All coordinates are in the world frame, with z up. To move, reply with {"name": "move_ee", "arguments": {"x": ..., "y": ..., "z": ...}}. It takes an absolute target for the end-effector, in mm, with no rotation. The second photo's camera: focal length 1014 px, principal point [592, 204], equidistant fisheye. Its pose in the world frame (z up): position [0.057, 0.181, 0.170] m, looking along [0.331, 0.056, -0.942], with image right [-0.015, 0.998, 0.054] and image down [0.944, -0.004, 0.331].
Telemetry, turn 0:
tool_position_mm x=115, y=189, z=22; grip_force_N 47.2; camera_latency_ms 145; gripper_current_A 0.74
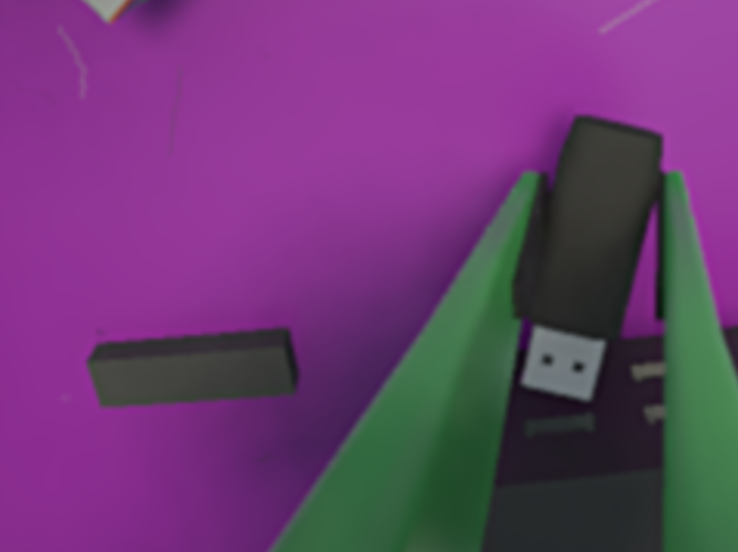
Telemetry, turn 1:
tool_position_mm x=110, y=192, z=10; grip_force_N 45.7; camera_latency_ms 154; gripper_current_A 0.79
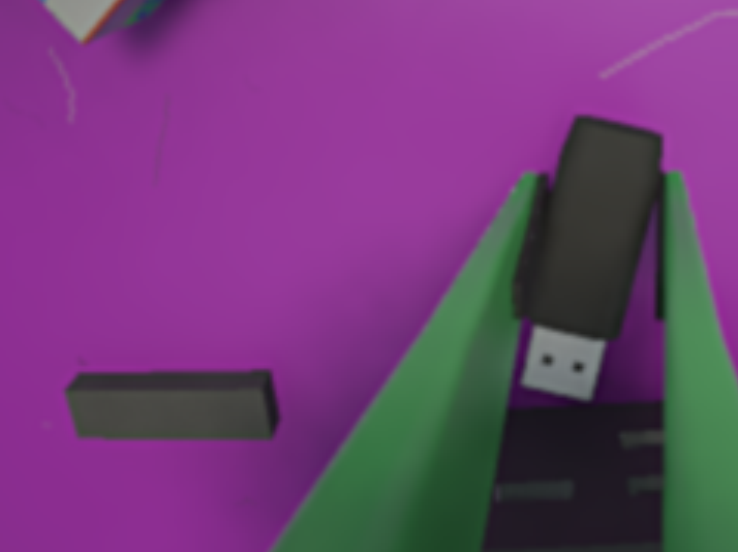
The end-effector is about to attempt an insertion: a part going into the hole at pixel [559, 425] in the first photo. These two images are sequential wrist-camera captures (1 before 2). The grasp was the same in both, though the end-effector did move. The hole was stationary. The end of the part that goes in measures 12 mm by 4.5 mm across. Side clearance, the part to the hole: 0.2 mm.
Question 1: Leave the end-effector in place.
{"name": "move_ee", "arguments": {"x": 110, "y": 192, "z": 10}}
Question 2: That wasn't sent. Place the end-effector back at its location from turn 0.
{"name": "move_ee", "arguments": {"x": 115, "y": 189, "z": 22}}
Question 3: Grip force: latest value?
45.7 N
